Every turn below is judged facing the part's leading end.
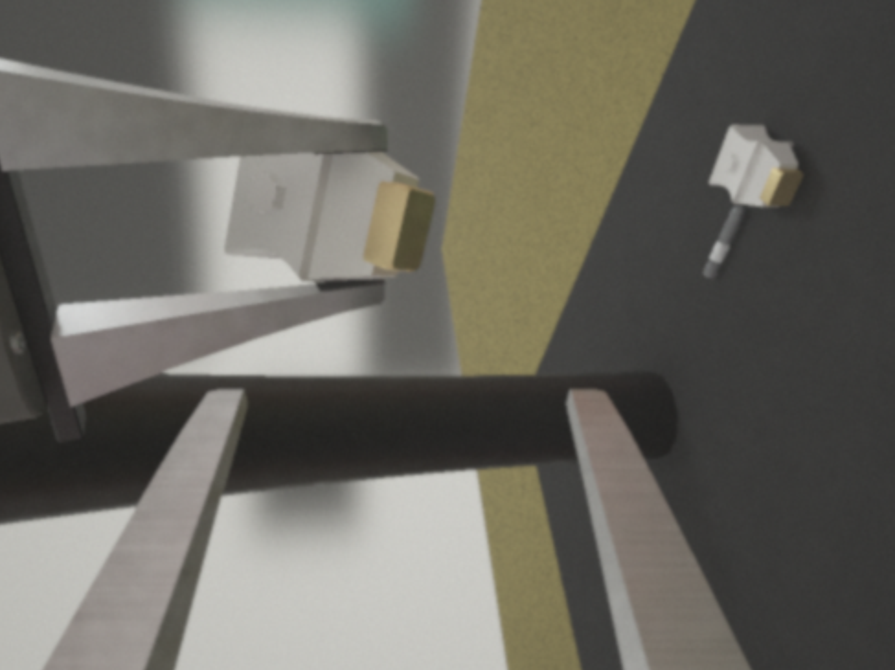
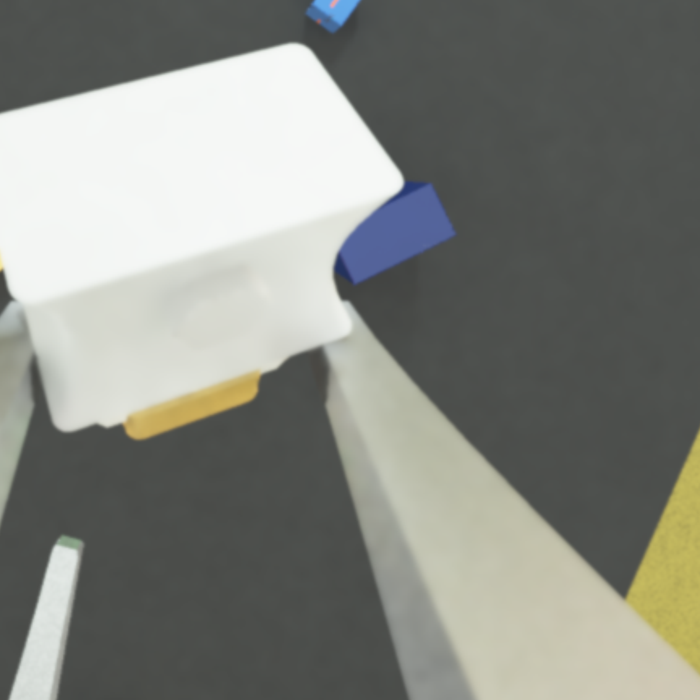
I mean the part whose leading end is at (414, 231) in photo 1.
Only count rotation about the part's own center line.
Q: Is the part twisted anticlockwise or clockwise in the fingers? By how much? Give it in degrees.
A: clockwise, 19.9°

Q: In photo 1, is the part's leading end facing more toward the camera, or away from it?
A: toward

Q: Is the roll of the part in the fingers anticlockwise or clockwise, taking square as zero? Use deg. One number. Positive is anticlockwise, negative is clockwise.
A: -19.9
